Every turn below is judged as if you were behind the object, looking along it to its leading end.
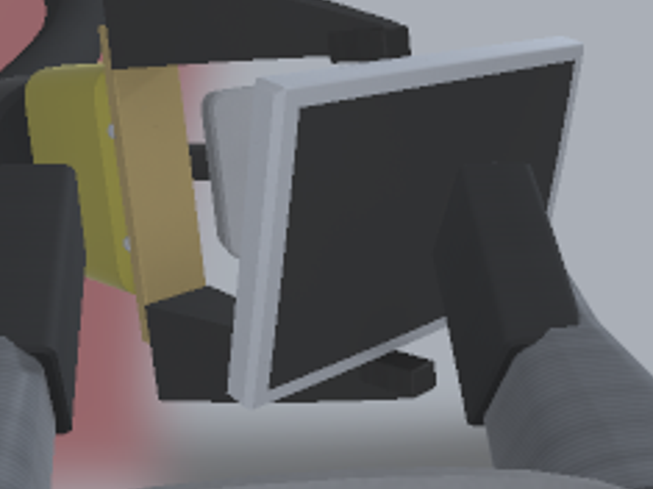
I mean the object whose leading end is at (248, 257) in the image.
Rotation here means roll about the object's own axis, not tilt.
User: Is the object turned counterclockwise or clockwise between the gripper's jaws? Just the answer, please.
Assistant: Counterclockwise
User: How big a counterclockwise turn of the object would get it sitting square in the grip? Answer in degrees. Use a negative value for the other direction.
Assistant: -16
